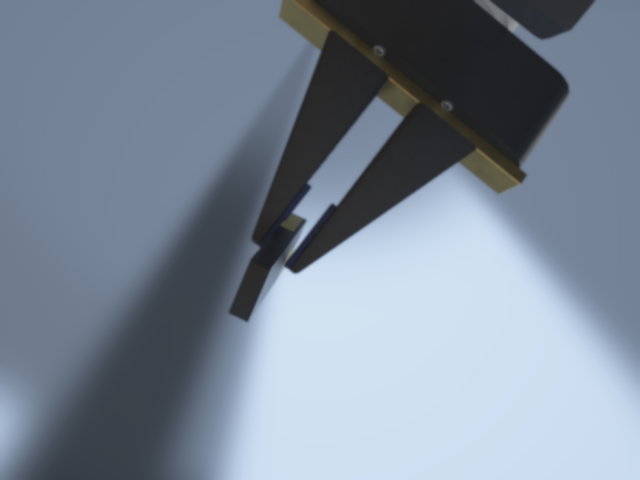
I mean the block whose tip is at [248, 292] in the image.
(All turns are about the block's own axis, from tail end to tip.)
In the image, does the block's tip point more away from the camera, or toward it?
Toward

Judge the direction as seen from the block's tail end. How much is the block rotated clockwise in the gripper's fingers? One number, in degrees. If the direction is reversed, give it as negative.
14

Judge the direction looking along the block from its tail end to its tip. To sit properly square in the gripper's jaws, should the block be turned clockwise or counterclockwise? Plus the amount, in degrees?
14° counterclockwise
